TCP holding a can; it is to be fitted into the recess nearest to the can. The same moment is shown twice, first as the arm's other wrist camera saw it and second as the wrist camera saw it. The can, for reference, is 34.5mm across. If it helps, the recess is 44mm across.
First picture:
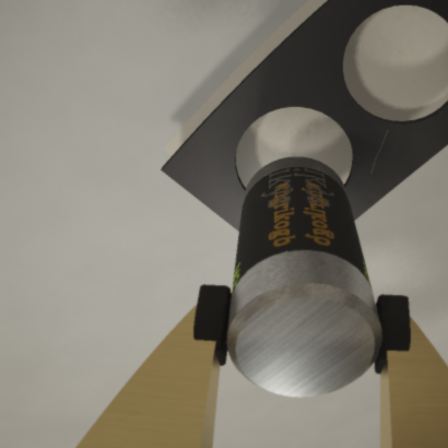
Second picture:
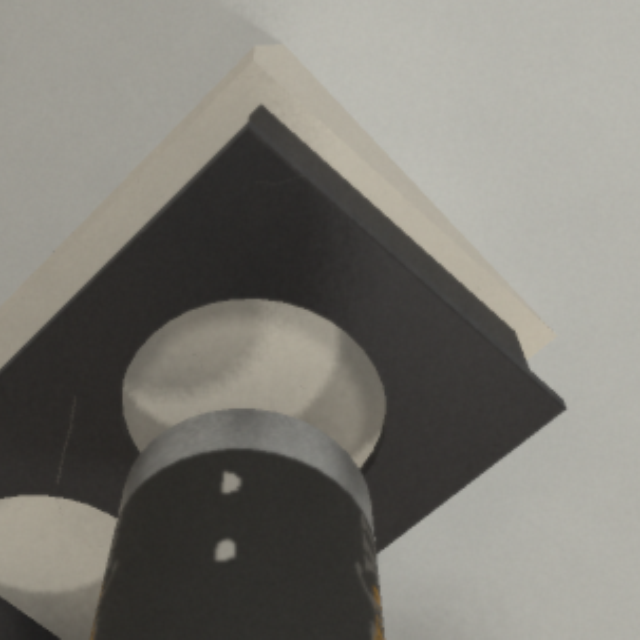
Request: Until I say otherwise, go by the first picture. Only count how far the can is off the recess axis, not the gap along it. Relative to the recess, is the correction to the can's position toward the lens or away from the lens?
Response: Toward the lens
